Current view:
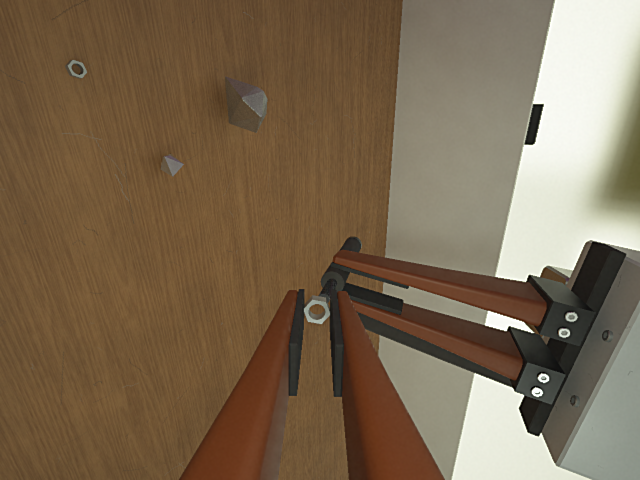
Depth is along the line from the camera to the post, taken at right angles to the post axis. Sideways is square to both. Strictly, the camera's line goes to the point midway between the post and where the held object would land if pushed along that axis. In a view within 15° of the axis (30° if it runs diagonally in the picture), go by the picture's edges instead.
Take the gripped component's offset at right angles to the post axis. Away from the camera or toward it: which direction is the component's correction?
Away from the camera.

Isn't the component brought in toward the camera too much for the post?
Yes

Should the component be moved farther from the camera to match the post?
Yes

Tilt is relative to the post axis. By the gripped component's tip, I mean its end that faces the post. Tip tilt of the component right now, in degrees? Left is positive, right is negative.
+11°

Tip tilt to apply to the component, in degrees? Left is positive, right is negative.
-11°

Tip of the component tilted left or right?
Left
